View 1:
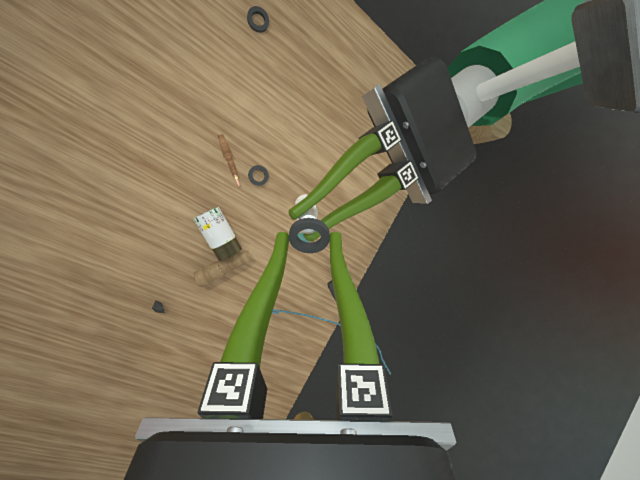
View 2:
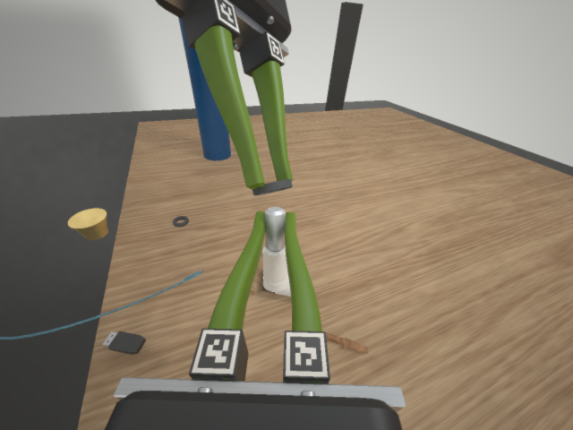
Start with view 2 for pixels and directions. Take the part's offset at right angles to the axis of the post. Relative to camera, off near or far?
Far
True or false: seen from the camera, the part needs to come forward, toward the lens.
True
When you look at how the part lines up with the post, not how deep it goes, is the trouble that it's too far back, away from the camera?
Yes
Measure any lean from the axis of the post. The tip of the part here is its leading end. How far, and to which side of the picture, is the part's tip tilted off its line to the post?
13° to the right
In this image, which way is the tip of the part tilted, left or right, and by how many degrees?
Right, 13 degrees
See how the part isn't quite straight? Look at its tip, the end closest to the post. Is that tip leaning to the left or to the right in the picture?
Right
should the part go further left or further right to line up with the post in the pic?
further right
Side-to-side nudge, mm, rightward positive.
1.2 mm
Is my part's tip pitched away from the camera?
No.
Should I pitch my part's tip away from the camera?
Yes.
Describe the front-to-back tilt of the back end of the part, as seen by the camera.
Leaning away from the camera
